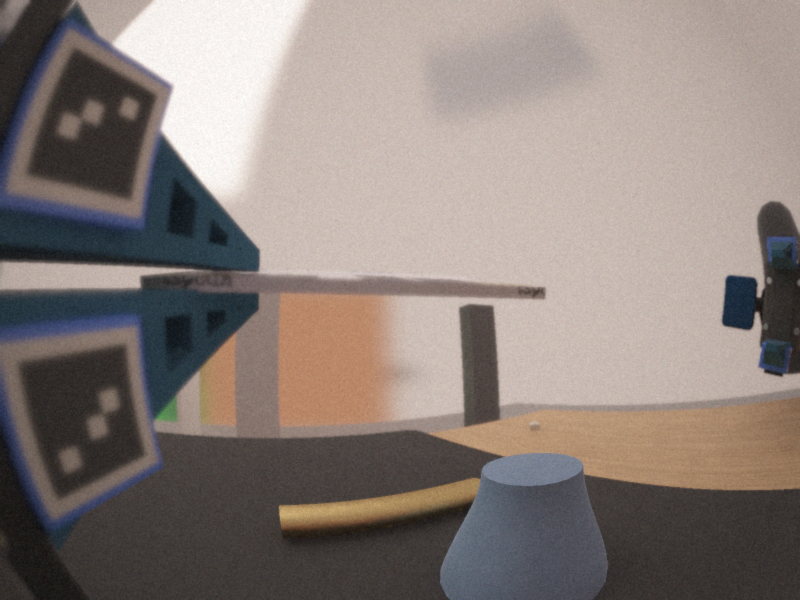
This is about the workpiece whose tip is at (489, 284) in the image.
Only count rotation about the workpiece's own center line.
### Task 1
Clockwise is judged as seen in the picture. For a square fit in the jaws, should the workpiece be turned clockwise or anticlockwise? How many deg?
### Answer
anticlockwise, 4 deg
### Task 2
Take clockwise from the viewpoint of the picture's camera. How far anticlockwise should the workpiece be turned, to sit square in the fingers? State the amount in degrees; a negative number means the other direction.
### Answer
4
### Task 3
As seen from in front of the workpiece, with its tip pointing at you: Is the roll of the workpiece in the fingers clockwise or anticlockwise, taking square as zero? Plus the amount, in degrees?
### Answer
anticlockwise, 4 deg
